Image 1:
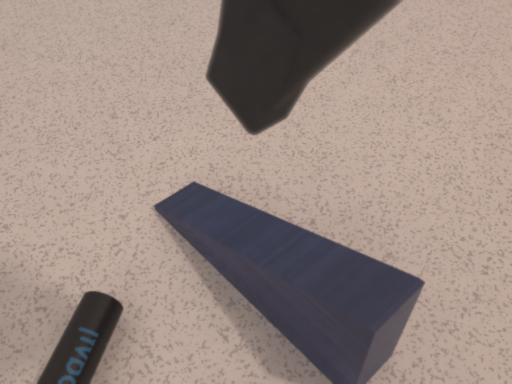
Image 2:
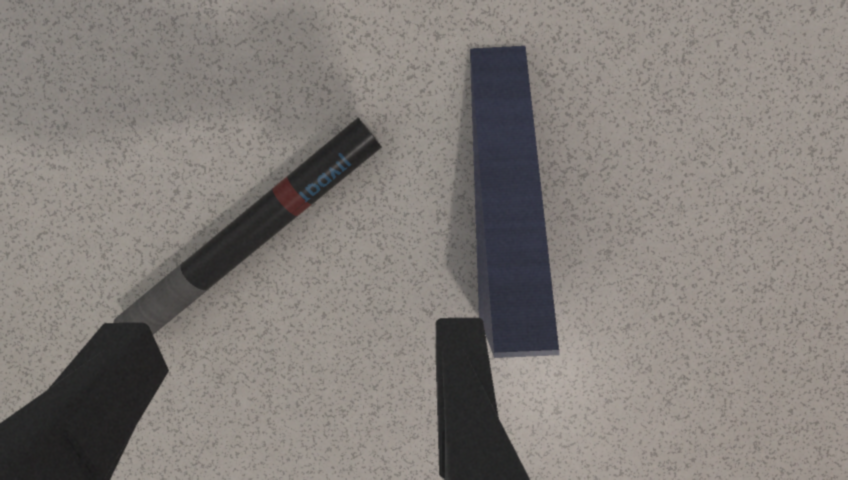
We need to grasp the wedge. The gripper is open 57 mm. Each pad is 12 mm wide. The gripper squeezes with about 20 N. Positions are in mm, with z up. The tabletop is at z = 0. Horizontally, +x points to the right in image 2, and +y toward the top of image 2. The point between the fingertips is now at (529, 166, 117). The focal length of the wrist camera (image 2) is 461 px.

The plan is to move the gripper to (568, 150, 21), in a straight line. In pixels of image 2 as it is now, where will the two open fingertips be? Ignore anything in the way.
(387, 302) and (524, 300)

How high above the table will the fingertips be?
21 mm

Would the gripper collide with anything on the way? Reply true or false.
true
